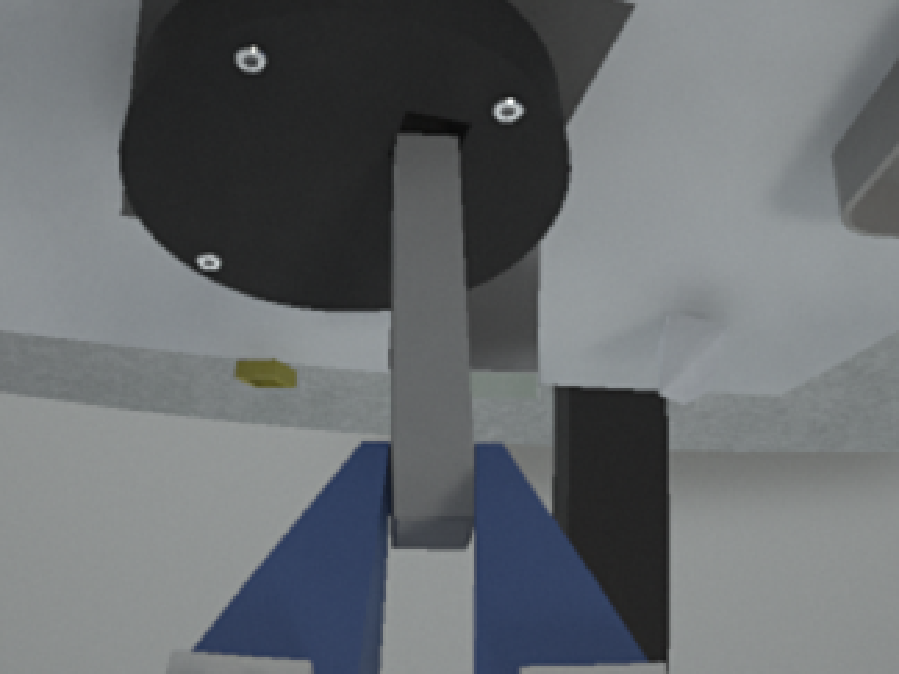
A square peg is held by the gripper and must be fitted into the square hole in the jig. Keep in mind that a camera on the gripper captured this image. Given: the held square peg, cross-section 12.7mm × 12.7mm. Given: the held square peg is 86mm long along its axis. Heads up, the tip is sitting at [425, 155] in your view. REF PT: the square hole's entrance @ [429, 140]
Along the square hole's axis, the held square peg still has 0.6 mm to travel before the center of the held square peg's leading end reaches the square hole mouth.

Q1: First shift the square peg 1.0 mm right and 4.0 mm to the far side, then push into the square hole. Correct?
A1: Not yet. That move goes the wrong way. Tilt the square peg's rear end 4.2 degrees to the far side, pivoting on its tip. Twist it 12.5 degrees clockwise, as seen from its rear end. Shift the square peg 1.0 mm right and 4.0 mm to the near side. Then guide it straight in.
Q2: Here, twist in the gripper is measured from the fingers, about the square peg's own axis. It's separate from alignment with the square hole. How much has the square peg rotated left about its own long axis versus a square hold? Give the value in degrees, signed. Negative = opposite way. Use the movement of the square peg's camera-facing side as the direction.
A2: -5.7
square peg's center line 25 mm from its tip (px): [426, 243]
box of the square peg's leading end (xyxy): [397, 134, 454, 175]
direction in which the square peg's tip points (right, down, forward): [-0.04, -0.72, 0.70]
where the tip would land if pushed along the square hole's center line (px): [425, 153]
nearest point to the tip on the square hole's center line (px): [429, 142]
